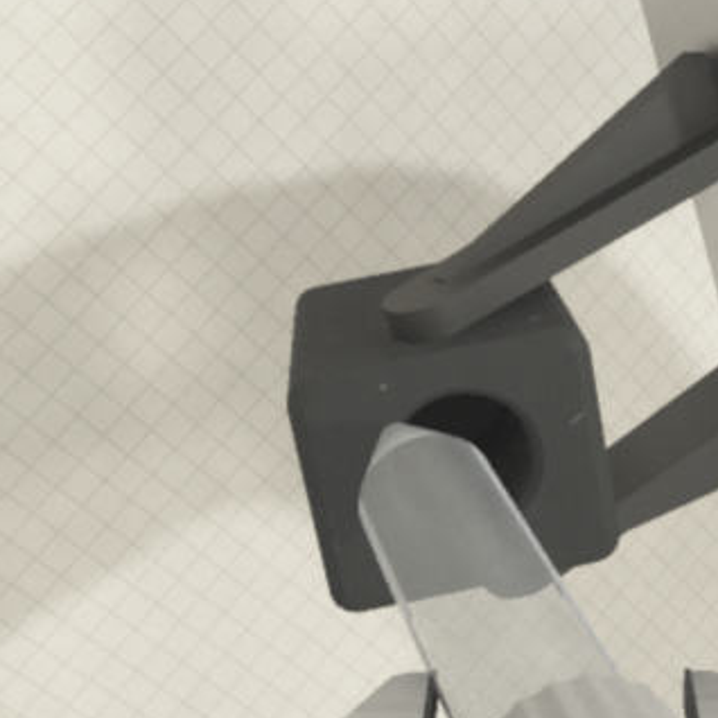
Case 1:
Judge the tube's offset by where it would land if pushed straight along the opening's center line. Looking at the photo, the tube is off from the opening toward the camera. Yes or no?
Yes

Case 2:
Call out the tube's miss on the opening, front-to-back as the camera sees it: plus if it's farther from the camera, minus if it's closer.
-7.1 mm

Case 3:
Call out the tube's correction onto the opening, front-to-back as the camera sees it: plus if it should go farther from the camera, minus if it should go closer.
+7.1 mm

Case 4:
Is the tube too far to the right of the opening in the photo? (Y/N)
N

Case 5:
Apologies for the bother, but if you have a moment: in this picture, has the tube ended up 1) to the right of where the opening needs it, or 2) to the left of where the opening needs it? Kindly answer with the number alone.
2

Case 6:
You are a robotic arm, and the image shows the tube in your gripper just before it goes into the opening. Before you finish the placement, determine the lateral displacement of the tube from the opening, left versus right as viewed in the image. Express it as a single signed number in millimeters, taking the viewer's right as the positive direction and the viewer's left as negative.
-7.5 mm

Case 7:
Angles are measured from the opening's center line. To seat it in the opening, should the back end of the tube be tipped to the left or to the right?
left

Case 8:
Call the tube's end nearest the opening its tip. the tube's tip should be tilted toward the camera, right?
no

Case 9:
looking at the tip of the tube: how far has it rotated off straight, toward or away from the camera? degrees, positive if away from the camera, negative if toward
-10°

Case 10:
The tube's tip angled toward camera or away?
toward
